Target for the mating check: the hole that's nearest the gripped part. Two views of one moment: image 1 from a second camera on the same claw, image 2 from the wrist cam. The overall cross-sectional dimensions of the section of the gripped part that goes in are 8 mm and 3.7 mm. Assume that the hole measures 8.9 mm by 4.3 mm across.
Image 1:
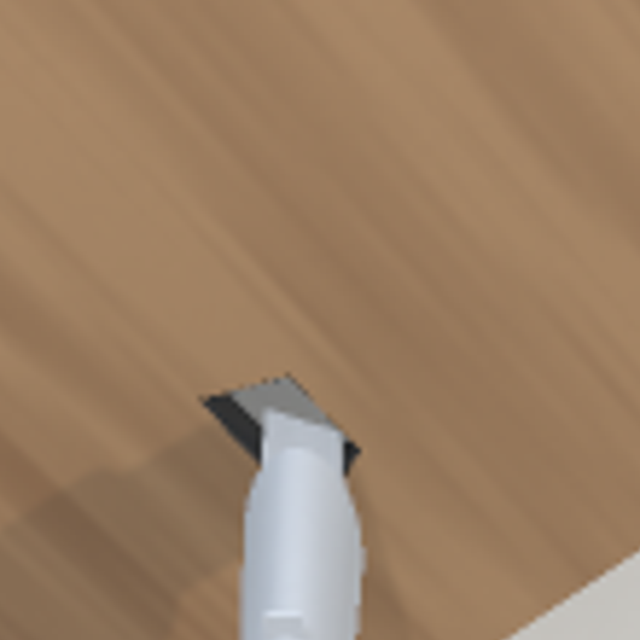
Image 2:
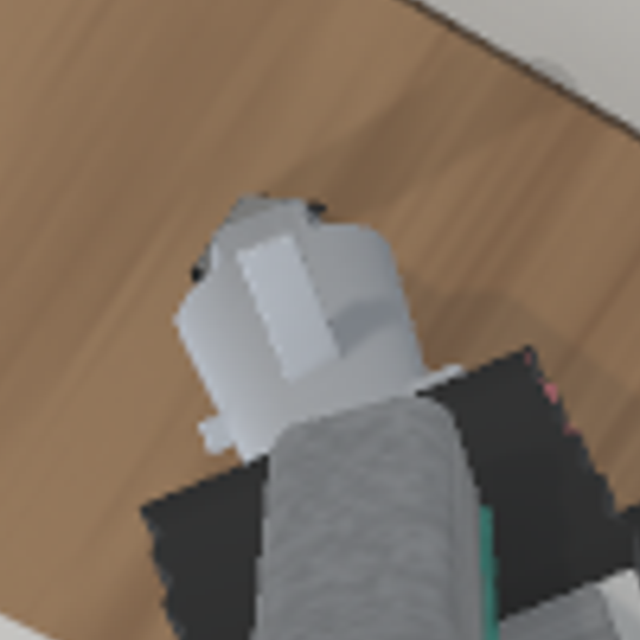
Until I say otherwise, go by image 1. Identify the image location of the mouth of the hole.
[291, 438]

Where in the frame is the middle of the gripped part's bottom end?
[308, 472]

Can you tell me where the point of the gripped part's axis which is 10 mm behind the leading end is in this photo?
[300, 593]

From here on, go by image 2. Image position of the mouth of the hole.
[249, 252]

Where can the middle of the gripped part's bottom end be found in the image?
[266, 241]

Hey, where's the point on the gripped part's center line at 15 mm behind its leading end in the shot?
[308, 350]

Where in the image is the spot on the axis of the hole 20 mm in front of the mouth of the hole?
[289, 407]

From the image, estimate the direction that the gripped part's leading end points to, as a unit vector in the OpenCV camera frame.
[-0.18, -0.27, 0.94]

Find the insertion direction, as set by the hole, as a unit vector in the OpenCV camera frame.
[-0.15, -0.29, 0.95]

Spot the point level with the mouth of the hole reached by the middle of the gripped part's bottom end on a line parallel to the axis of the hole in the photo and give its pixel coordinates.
[263, 232]

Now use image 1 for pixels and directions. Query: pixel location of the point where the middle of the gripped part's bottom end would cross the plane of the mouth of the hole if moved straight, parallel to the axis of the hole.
[309, 457]

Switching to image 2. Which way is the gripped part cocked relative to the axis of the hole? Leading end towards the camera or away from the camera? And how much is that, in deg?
0°

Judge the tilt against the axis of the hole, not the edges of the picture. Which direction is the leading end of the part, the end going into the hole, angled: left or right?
left

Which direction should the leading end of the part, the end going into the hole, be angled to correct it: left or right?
right

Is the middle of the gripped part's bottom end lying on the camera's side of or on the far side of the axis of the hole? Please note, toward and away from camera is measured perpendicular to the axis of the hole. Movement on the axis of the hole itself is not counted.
Camera's side

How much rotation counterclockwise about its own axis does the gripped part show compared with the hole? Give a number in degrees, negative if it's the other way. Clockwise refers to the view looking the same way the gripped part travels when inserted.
-37

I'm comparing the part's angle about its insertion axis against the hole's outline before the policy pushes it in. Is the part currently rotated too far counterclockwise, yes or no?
No.
